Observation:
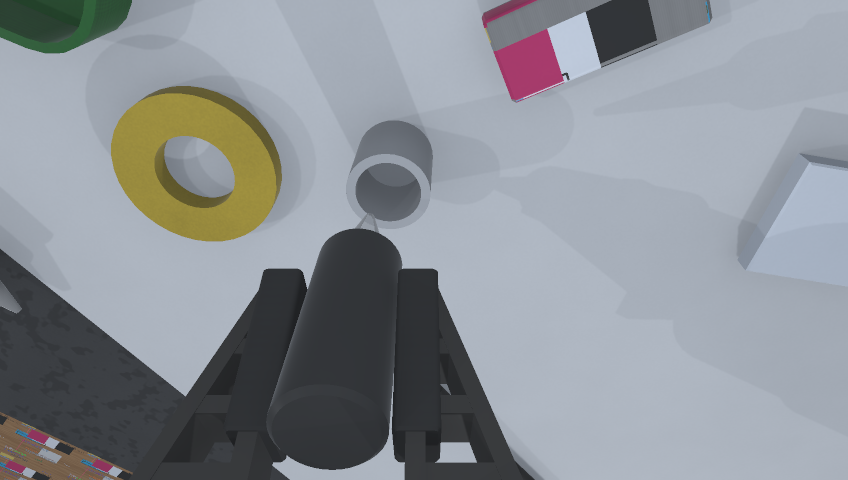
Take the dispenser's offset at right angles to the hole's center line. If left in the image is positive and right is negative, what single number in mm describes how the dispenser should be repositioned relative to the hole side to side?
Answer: -3.2 mm
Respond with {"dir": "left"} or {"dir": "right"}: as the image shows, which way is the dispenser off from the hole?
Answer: {"dir": "left"}
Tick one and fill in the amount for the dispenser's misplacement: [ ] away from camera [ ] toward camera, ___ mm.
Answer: Away from camera, 1.2 mm
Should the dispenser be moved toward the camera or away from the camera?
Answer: toward the camera
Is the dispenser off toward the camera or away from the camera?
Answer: away from the camera
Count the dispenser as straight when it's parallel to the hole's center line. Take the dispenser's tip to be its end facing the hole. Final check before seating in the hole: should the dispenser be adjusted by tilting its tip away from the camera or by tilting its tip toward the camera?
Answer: It should be adjusted by tilting its tip 2° toward the camera.
